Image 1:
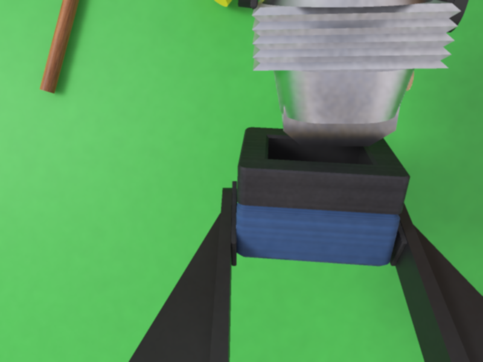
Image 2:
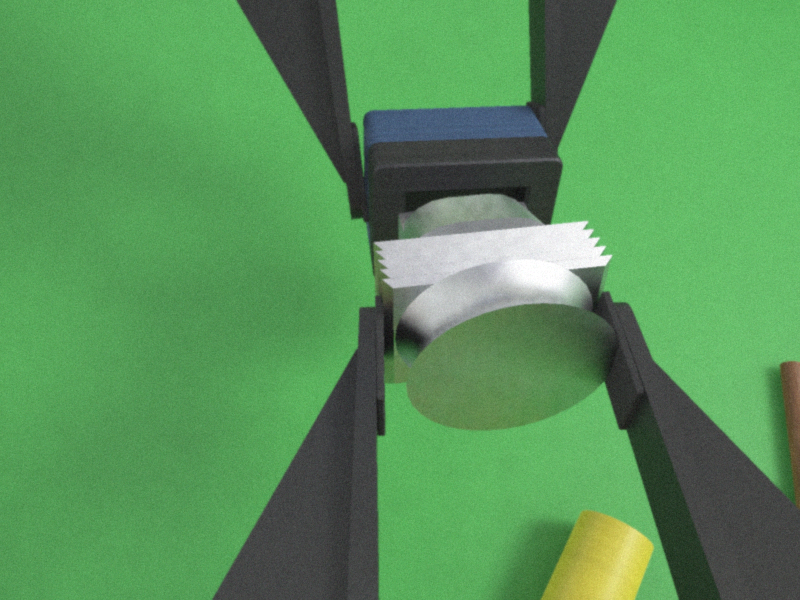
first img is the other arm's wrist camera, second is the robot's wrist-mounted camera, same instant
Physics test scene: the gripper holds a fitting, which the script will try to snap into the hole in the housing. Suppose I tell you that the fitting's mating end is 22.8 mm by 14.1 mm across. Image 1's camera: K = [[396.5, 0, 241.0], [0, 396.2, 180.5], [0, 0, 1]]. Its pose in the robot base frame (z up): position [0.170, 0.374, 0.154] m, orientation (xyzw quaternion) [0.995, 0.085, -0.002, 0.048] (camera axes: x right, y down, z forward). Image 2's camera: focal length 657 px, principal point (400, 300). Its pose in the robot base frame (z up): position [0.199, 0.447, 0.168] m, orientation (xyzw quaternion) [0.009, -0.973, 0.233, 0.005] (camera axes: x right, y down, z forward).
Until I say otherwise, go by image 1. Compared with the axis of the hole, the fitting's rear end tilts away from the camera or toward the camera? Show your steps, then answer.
If it were straight, the fitting would be seen about 70° from end-on
It's seen about 68° from end-on
Its rear end leans 70 - 68 = 2° toward the camera, so its tip points away from the camera
So: toward

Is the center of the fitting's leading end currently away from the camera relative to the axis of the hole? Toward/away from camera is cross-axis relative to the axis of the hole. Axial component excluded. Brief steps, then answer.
Image 1: tip at (332, 138), hole at (317, 148)
Image 2: tip at (453, 226), hole at (464, 223)
Let g be the gap along the axis, d the offset away from image 1's camera, and s the offset to the right in image 1
s ≈ 3.0 mm
In image 1 it looks 2.6 mm out along the axis: 0.93 g + 0.36 d - 0.01 s = 2.6
In image 2 it looks -2.0 mm across the axis (right is positive): -0.48 d - 0.88 s = -2.0
Solving: g = 3.3 mm, d = -1.3 mm
So: no

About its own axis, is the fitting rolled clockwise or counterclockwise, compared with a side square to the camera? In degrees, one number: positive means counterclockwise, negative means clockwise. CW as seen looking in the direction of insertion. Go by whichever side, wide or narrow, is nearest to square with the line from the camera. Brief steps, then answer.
Across its tip, its midline runs from (300, 138) to (364, 138)
Square to the camera, that would run from (300, 136) to (365, 140)
So it's rolled about 10° counterclockwise
So: +10

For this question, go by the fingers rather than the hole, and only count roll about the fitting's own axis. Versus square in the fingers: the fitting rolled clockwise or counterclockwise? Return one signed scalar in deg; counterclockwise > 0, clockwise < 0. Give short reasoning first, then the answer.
Across its tip, its midline runs from (300, 138) to (364, 138)
Square in the fingers, that would run from (300, 138) to (364, 138)
So it's rolled about 0°
So: 0

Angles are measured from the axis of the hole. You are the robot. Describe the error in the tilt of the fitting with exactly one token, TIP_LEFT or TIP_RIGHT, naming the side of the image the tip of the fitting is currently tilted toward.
TIP_RIGHT

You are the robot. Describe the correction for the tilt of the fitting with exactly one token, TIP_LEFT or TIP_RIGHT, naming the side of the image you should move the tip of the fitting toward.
TIP_LEFT

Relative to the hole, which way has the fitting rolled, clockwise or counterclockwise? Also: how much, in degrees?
counterclockwise, 1°
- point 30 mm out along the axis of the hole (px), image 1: (334, 9)
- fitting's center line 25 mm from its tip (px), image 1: (342, 20)
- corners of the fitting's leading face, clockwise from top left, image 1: (298, 131), (360, 131), (368, 146), (301, 146)
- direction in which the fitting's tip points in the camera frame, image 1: [0.03, 0.88, 0.48]
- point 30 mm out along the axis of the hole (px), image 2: (498, 330)
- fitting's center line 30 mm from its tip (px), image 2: (497, 333)
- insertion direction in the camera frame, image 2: [-0.12, -0.66, 0.74]
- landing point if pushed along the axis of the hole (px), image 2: (450, 217)
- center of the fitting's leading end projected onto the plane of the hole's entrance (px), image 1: (330, 151)
